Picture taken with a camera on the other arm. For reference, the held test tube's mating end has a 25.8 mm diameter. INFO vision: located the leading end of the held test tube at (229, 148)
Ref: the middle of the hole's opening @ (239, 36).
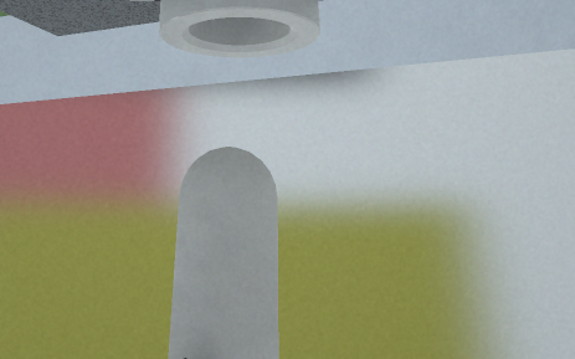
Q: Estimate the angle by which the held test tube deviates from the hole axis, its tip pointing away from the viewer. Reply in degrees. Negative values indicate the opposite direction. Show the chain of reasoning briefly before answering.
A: If it were straight, the held test tube would be seen about 83° from end-on
It's seen about 79° from end-on
Its rear end leans 83 - 79 = 4° toward the viewer, so its tip points away from the viewer
Answer: 4
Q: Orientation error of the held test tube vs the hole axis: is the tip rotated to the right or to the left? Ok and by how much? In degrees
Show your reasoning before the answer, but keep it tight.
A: Tip at (229, 148)
30 mm back along its center line: (226, 272)
If it were straight, that would be at (229, 272)
The difference has a component of 3.5 px to the left
At about 4.01 px/mm, that's 3.5 / 4.01 = 0.9 mm
Its rear end leans asin(0.9 / 30) = 2° that way, so its tip points to the right
Answer: Right, 2°
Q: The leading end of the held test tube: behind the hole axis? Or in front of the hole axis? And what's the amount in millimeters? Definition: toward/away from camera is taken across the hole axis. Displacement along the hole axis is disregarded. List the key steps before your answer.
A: Tip at (229, 148), hole at (239, 36)
Gap along the axis ≈ 28.9 mm
Pushed straight in, it lands at (230, 46)
Its miss has a component of 9.7 px away from the viewer
Scale that way ≈ 1.05 px/mm
Offset = 9.7 / 1.05 = 9.2 mm
Answer: Behind, 9.2 mm
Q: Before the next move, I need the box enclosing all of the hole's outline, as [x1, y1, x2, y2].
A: [188, 19, 290, 50]
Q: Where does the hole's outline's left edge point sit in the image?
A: (188, 36)
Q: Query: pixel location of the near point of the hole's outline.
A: (239, 19)
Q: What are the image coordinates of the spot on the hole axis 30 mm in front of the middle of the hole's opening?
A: (239, 148)
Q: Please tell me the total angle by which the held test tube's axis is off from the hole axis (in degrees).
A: 4°
